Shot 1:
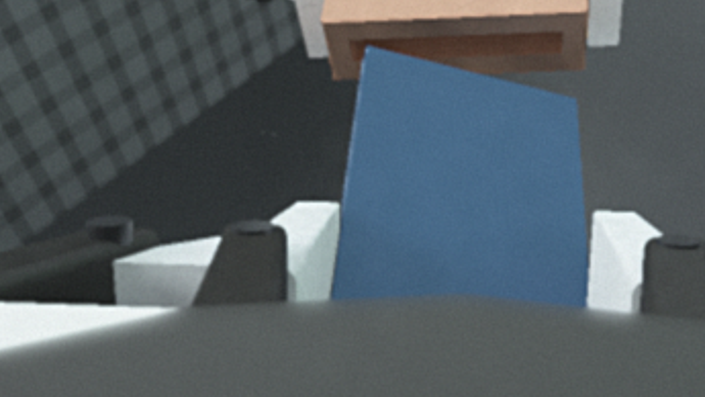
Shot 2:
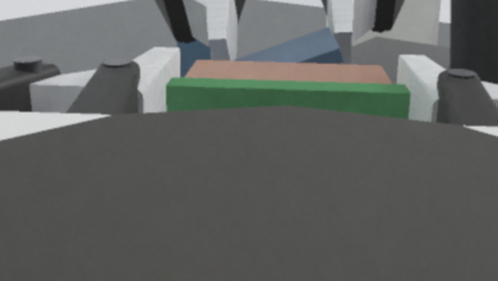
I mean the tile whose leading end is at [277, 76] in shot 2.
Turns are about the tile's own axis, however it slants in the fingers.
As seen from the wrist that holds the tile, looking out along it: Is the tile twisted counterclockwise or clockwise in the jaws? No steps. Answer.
Clockwise
